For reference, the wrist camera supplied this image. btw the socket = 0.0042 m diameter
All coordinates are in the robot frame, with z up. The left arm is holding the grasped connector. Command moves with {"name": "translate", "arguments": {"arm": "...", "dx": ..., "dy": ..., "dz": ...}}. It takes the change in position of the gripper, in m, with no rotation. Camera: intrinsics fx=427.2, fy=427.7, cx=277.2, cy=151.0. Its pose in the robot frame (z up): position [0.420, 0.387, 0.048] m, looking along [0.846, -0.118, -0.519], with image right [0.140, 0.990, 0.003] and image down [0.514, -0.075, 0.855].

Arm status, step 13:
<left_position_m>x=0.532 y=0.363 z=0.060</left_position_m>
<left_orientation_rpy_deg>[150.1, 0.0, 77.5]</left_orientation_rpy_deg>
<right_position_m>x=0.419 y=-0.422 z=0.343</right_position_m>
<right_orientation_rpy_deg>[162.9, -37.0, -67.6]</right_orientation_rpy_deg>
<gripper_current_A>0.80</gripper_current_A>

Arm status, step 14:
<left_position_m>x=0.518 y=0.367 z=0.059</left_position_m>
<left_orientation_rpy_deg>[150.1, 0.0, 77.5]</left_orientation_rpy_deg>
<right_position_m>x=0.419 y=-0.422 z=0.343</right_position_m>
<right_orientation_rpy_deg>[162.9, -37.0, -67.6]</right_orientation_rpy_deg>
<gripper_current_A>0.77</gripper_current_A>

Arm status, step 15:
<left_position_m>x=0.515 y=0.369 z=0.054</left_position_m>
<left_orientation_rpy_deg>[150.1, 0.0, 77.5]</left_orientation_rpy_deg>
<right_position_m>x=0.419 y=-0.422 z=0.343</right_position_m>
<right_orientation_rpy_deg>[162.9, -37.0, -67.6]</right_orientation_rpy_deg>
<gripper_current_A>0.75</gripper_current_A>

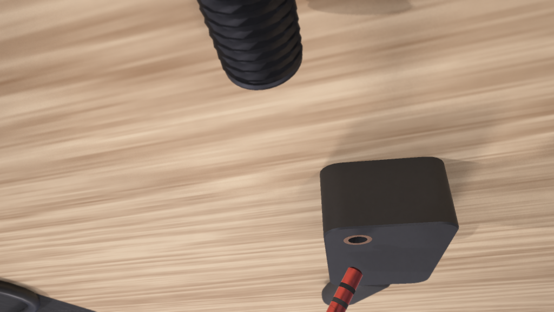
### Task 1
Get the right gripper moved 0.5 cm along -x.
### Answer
{"name": "translate", "arguments": {"arm": "right", "dx": -0.005, "dy": 0.000, "dz": 0.000}}

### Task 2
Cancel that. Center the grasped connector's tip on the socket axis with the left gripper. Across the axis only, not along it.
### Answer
{"name": "translate", "arguments": {"arm": "left", "dx": -0.003, "dy": 0.001, "dz": 0.000}}
